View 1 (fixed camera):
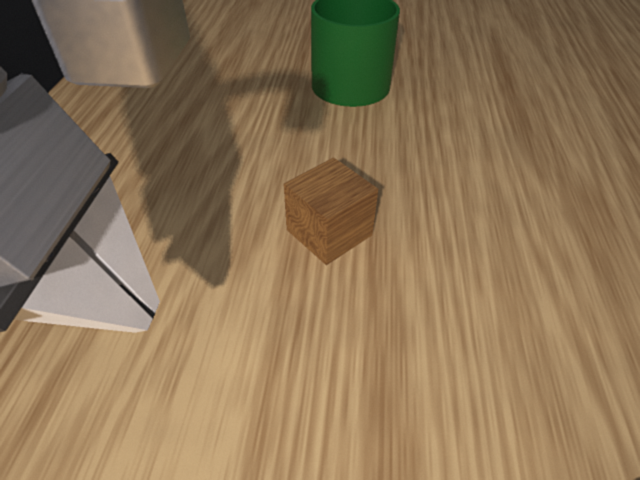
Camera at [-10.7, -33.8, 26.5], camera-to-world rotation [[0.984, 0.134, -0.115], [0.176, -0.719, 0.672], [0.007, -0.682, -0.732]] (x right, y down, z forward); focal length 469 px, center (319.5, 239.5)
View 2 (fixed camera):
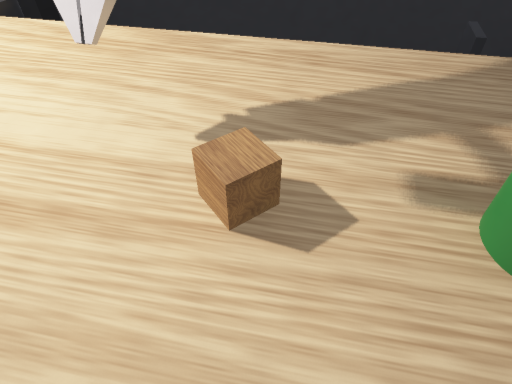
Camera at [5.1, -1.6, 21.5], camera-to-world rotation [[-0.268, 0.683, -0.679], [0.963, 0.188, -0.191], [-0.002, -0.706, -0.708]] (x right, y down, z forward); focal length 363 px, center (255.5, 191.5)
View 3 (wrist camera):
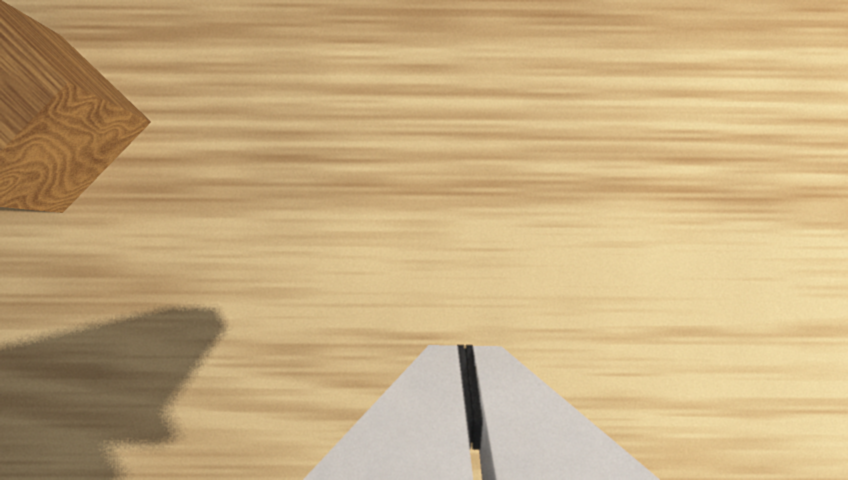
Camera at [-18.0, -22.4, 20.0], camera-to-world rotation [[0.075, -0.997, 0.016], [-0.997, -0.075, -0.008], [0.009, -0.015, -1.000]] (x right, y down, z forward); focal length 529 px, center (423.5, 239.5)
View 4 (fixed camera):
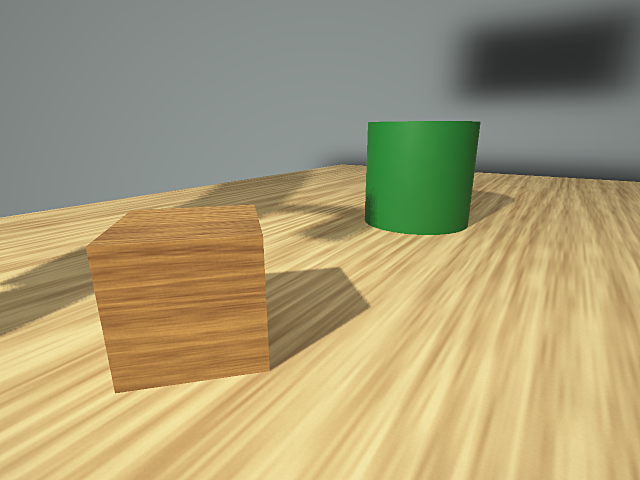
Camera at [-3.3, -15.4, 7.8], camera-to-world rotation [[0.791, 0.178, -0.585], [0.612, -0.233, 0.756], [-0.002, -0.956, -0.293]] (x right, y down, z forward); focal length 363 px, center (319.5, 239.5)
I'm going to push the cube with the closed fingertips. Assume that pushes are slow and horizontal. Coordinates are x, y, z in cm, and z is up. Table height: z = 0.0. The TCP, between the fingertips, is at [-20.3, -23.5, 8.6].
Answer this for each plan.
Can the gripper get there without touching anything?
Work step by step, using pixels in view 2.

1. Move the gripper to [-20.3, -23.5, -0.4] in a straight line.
Path of the gripper's tip: [86, 44] to [115, 132]
Height above the table: 8.6 cm to -0.4 cm
After 8.6 cm, a finger hits the table at [117, 128].
Answer: No.
